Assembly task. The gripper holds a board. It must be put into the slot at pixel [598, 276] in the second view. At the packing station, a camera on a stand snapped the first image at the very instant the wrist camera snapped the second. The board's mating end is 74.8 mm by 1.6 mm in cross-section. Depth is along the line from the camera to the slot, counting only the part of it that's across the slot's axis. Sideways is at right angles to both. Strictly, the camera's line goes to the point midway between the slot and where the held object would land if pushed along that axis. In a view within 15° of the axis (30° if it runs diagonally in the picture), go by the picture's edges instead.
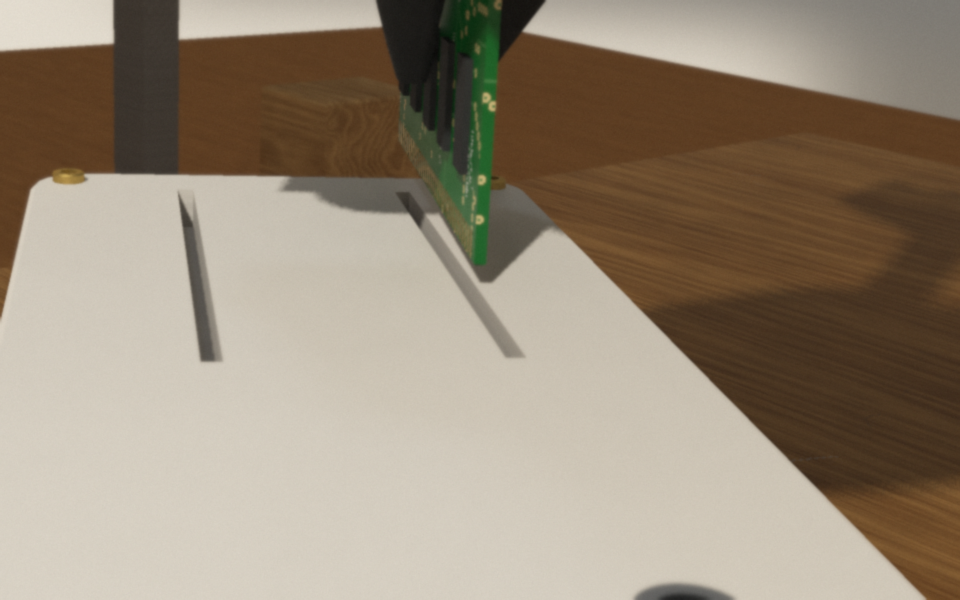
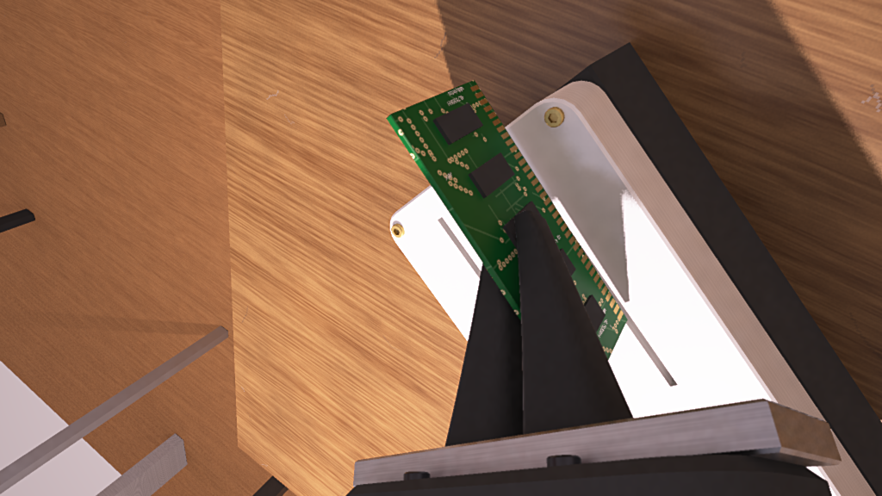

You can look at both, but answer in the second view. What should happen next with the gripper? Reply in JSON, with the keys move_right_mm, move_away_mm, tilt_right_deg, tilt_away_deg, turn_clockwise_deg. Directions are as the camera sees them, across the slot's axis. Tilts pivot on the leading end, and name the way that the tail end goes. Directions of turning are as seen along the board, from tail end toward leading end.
{"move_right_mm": 21.3, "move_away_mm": 12.2, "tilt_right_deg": 1, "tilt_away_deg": -1, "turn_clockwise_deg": -2}

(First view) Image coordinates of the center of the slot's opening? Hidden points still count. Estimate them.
(449, 260)

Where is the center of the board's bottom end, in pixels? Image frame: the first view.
(435, 194)

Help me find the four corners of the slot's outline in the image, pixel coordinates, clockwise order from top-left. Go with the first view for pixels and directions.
(395, 193), (410, 193), (524, 355), (504, 355)

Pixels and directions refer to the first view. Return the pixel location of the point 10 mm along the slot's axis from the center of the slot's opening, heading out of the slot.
(454, 189)

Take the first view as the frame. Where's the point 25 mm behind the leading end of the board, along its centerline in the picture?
(443, 26)

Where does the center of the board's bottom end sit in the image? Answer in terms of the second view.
(550, 204)

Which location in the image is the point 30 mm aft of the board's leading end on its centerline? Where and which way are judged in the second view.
(501, 255)

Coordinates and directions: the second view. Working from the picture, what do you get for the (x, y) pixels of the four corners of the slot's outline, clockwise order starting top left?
(517, 168), (524, 163), (676, 382), (668, 384)

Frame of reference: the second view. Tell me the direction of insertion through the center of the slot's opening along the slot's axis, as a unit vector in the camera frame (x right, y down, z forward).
[0.51, -0.44, 0.74]

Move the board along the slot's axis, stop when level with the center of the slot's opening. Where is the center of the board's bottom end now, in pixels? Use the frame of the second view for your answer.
(555, 199)

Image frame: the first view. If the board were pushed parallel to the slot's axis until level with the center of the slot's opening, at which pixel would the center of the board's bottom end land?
(434, 214)

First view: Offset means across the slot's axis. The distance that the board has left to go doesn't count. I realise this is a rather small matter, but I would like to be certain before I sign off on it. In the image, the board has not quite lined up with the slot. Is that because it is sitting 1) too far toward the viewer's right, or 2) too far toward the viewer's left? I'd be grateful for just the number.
2
